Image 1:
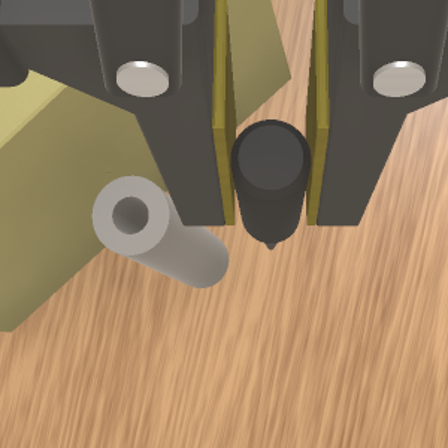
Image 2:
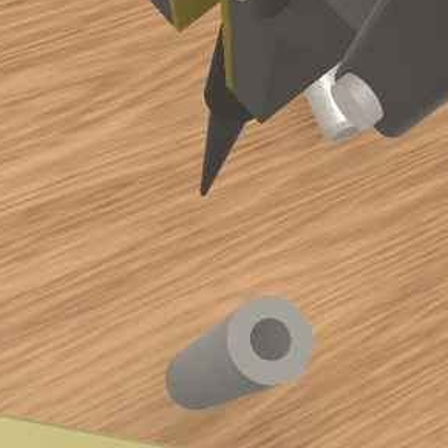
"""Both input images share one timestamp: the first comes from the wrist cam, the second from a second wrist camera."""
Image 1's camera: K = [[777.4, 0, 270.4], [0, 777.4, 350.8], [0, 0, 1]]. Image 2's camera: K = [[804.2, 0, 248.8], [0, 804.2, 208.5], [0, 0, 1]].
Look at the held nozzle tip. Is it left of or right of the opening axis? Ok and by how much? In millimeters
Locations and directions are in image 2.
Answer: 13.8 mm left
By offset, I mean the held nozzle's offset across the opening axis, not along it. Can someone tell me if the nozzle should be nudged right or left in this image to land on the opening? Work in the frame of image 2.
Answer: It should be nudged right.
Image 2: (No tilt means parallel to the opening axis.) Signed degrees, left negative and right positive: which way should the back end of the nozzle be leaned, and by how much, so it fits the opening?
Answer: +4°
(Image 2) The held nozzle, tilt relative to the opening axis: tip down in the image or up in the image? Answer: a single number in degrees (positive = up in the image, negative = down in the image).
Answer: -6
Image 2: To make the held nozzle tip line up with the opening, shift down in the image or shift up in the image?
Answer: down
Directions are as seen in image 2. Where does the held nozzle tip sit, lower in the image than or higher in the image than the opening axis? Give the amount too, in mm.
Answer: 28.5 mm higher
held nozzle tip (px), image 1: (270, 246)
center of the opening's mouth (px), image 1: (130, 215)
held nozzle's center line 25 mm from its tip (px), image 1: (270, 226)
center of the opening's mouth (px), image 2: (270, 339)
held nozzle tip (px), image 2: (203, 192)
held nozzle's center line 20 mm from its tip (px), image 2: (218, 145)
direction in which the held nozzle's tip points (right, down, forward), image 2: [-0.19, 0.40, 0.90]
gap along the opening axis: 0.2 mm
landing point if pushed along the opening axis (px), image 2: (203, 193)
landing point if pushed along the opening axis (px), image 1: (271, 246)
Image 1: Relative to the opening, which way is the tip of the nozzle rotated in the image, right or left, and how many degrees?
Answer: Left, 7 degrees
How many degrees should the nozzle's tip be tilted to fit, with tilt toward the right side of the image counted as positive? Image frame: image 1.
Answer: 7°
